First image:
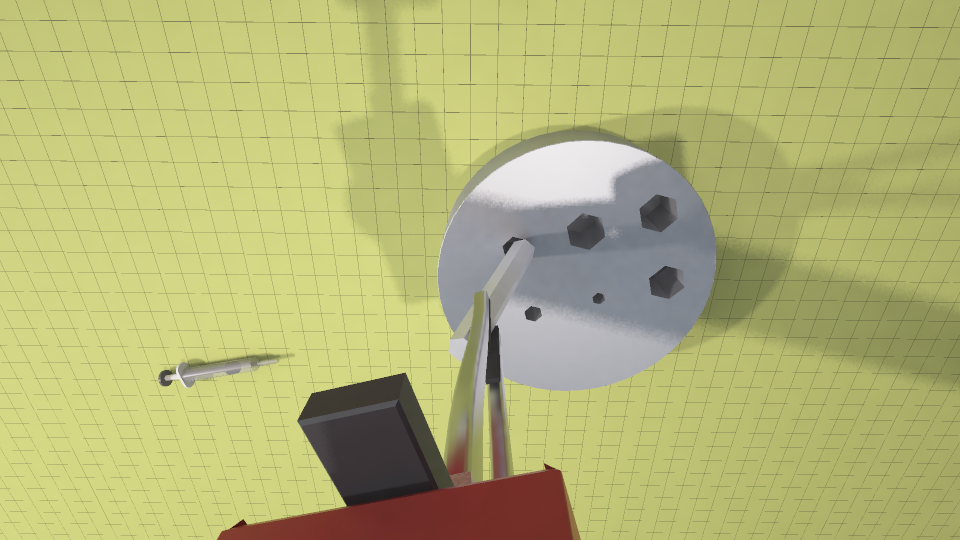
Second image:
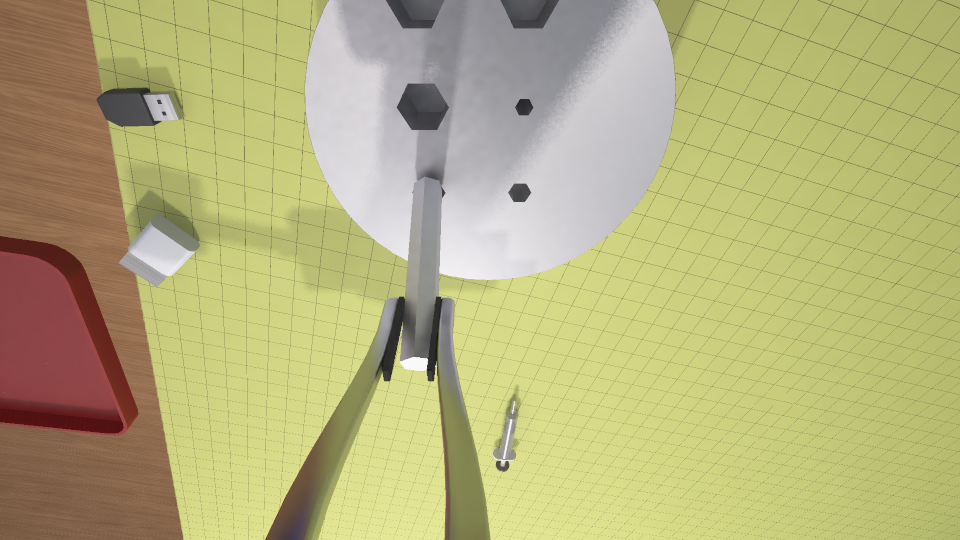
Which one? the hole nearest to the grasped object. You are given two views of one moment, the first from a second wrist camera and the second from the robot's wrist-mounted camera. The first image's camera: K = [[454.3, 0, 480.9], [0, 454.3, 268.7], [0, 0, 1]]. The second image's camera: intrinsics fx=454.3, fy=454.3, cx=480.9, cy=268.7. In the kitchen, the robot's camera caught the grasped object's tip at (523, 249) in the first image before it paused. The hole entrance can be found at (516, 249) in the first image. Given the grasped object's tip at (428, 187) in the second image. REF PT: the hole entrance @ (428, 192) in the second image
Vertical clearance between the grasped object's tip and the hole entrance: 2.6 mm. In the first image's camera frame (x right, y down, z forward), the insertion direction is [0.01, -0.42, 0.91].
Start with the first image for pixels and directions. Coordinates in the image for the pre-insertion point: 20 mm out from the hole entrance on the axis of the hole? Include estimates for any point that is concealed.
(518, 264)
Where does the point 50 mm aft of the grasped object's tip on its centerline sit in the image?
(491, 302)
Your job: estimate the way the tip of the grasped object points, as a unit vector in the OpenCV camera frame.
[0.36, -0.50, 0.79]
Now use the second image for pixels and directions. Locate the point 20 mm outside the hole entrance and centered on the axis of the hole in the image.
(424, 213)
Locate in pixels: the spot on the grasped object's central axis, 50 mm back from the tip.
(422, 282)
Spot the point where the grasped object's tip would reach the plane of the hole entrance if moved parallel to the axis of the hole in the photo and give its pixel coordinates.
(428, 184)
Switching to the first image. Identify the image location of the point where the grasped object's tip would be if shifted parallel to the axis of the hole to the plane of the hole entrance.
(523, 247)
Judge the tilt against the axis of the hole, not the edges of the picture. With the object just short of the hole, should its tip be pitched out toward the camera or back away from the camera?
Back away from the camera
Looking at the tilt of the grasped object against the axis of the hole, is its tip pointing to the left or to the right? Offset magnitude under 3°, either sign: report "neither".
Right
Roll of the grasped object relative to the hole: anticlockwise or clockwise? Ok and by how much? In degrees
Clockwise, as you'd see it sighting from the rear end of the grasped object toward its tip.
Clockwise, 23°
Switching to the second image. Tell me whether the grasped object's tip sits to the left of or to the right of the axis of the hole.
Left
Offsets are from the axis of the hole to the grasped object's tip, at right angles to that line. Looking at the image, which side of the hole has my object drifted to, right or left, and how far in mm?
Left, 1 mm
